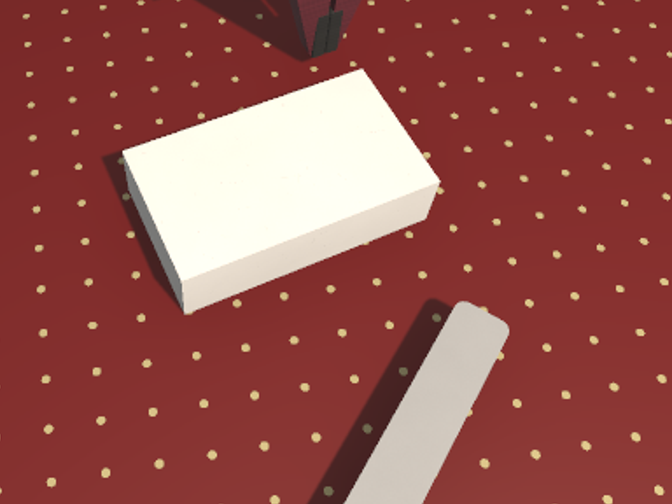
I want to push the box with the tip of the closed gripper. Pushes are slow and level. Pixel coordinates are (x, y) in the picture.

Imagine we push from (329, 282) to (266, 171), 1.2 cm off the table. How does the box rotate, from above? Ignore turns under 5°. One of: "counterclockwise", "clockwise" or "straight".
straight
